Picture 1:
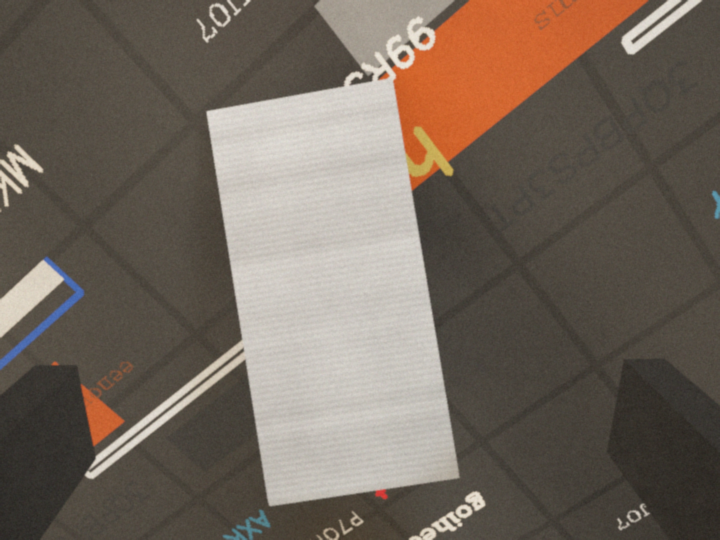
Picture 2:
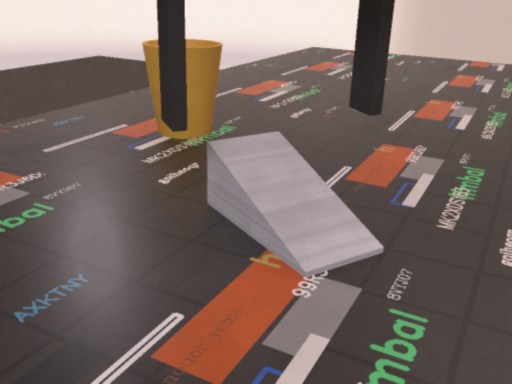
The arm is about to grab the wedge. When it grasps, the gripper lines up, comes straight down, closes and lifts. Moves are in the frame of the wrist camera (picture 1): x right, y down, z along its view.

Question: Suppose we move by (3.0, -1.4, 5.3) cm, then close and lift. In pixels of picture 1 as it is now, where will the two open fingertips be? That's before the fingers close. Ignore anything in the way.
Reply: (284, 316) and (626, 313)

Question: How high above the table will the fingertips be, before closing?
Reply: 0.6 cm

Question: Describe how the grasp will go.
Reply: A finger hits the wedge on the way in.

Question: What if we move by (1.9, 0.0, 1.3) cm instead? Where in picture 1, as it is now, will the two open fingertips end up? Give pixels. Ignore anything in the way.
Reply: (207, 394) and (668, 388)

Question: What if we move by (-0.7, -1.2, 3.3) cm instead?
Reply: (127, 330) and (523, 326)

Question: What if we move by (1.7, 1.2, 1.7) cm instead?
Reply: (204, 443) and (650, 437)

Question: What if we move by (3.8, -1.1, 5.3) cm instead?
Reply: (310, 324) and (653, 321)
